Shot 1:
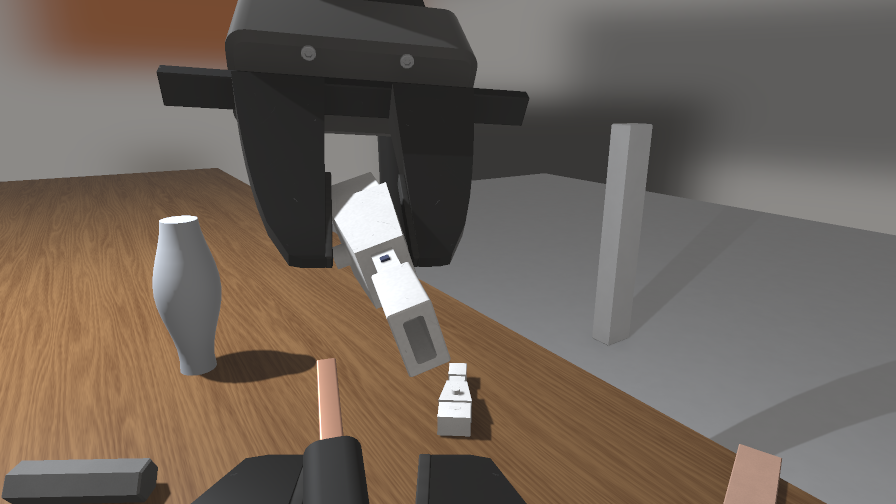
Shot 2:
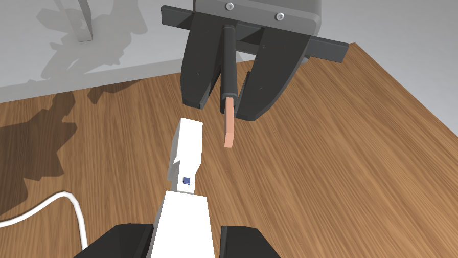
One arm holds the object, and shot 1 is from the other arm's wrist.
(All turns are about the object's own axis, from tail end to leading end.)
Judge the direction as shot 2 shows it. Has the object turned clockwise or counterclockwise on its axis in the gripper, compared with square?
Clockwise
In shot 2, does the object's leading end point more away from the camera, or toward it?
Away
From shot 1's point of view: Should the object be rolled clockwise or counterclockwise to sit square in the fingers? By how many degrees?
20.8° clockwise
